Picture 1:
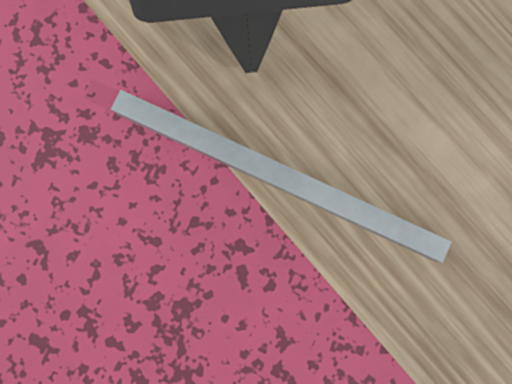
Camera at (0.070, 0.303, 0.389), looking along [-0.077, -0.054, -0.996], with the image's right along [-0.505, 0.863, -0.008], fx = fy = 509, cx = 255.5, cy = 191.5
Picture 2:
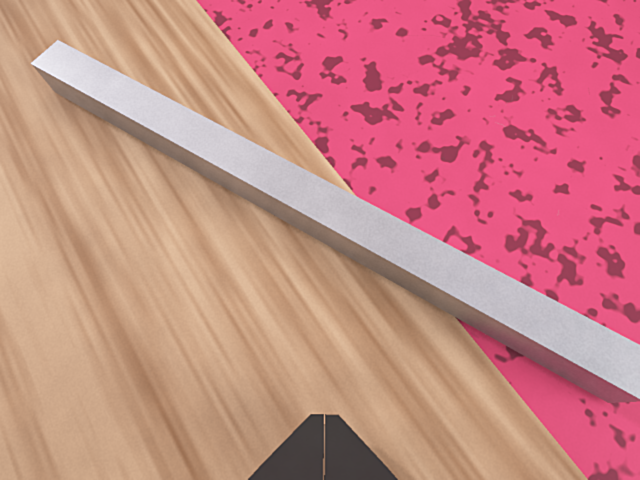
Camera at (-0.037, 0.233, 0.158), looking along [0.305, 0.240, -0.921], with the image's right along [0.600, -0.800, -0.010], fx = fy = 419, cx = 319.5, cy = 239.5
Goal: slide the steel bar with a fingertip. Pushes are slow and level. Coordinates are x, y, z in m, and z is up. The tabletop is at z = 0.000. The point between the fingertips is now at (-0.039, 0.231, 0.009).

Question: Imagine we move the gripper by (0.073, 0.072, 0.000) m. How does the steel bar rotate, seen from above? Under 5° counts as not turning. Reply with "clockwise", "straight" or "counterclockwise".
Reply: straight

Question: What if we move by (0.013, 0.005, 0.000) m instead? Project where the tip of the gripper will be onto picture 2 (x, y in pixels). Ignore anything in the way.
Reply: (333, 381)

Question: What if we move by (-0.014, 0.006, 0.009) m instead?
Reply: (280, 452)

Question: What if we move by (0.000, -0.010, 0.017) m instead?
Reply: (353, 450)

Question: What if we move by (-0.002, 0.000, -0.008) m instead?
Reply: (321, 429)
